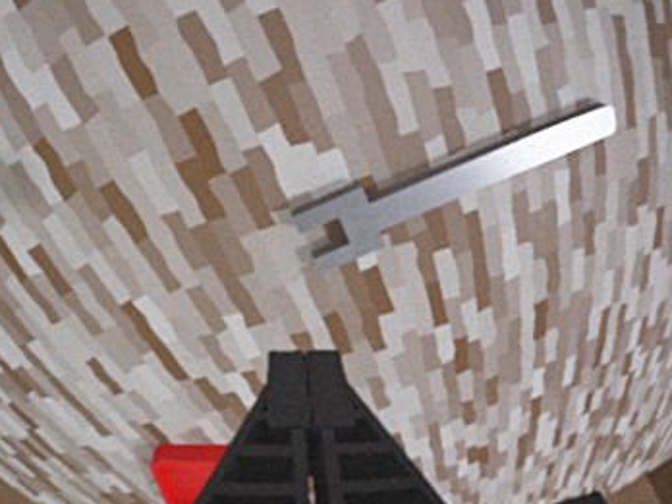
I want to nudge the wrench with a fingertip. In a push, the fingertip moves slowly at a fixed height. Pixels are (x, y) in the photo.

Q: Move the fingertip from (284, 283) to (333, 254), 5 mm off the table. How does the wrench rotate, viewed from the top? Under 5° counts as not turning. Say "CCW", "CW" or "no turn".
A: no turn
